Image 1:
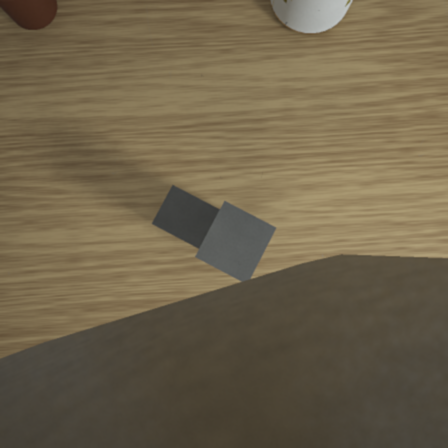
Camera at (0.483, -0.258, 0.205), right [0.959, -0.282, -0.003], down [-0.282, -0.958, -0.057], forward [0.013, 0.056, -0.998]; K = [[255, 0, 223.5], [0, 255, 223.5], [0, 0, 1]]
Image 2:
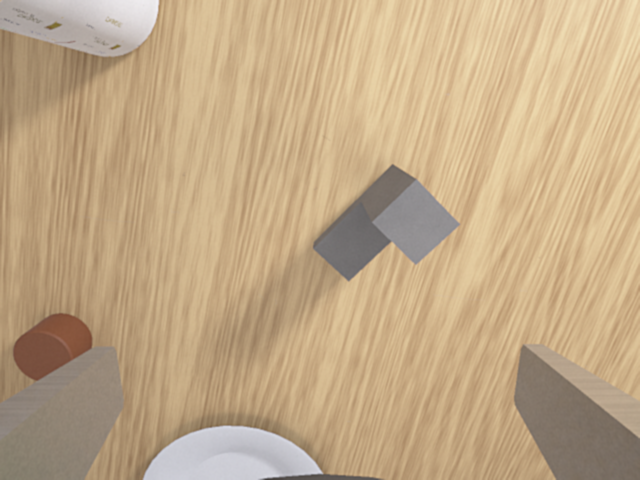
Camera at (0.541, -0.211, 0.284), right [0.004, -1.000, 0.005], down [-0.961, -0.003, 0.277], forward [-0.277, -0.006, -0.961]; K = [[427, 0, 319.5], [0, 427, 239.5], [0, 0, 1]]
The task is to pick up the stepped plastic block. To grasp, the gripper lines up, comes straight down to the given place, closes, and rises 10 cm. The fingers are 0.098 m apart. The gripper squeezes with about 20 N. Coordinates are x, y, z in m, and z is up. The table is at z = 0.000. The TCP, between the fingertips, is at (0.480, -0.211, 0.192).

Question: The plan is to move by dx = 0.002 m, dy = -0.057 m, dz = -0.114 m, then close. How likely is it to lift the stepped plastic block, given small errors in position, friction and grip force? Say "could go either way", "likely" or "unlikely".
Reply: unlikely

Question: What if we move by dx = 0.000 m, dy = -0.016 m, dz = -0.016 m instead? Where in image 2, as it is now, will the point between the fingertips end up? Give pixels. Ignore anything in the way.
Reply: (375, 341)

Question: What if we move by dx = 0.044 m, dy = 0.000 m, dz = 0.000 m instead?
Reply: (319, 198)
